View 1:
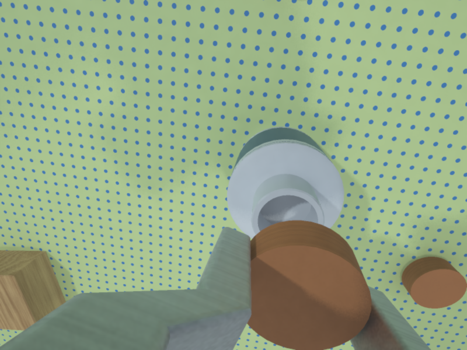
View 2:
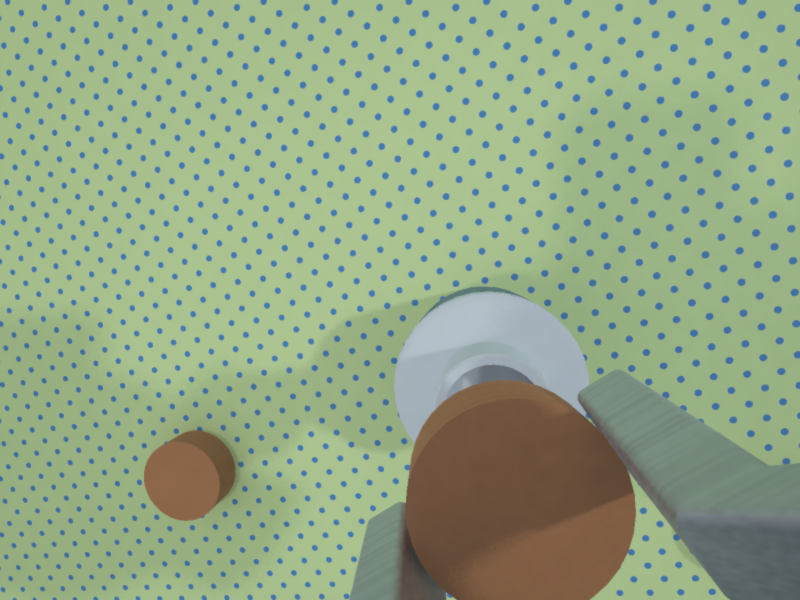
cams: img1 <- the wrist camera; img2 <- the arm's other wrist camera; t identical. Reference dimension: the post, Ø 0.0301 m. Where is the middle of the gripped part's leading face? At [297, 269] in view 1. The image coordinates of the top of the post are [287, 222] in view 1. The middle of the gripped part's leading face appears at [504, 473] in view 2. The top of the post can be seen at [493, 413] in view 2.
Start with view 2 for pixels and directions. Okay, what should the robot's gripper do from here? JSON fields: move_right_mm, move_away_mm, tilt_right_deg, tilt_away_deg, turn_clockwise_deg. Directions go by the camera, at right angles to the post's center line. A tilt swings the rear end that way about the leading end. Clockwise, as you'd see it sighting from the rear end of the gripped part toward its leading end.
{"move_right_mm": 0.1, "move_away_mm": -1.0, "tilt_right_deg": -4, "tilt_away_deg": 2, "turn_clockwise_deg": 0}
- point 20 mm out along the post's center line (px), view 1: [292, 252]
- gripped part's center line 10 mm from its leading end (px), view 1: [299, 293]
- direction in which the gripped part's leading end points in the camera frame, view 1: [0.18, -0.32, 0.93]
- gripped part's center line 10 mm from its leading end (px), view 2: [515, 500]
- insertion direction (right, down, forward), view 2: [0.13, -0.09, 0.99]
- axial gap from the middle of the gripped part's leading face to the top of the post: 29 mm
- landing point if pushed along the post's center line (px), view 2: [494, 417]
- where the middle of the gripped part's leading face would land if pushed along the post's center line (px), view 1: [289, 220]
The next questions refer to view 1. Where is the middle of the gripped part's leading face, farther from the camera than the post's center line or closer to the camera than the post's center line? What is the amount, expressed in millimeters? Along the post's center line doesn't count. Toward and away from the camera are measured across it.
0 mm
